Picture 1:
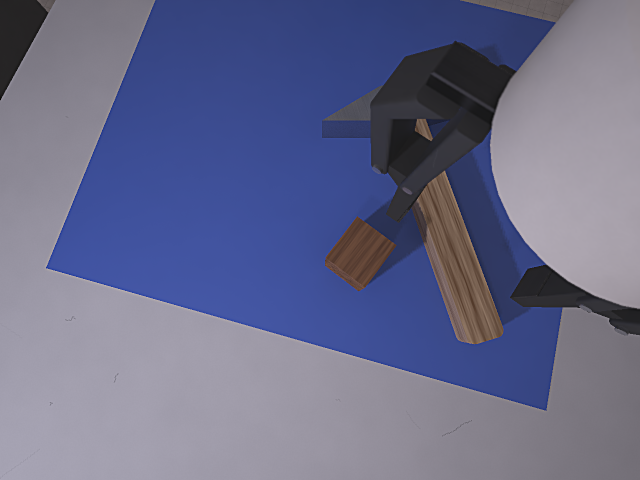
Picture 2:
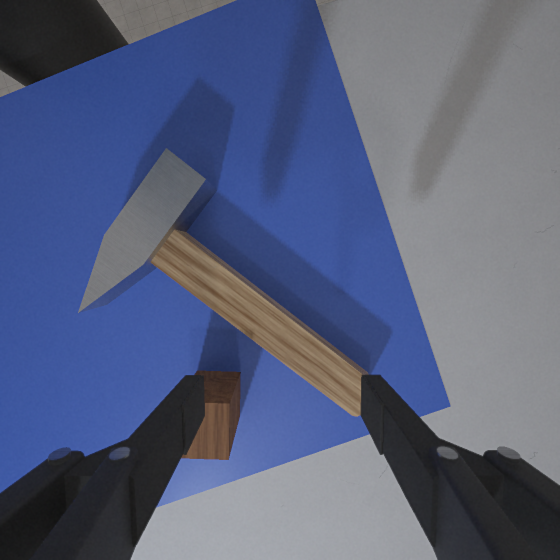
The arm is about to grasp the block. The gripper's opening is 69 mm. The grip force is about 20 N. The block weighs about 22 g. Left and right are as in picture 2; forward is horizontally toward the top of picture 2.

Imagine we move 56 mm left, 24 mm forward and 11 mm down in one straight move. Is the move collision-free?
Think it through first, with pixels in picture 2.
Path of the gripper's tip: (282, 395) to (165, 334)
Height above the table: 60 mm to 49 mm
Nothing is in the way.
Answer: Yes

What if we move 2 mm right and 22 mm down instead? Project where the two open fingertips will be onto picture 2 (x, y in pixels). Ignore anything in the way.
(220, 374) and (353, 374)

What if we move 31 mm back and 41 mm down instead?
(224, 410) and (340, 409)

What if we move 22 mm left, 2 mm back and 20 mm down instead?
(173, 380) and (307, 379)

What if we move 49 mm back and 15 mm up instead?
(197, 529) and (368, 529)

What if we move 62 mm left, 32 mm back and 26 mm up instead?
(15, 516) and (205, 516)

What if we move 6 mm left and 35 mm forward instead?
(189, 316) and (349, 315)

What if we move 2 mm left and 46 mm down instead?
(222, 357) and (336, 357)
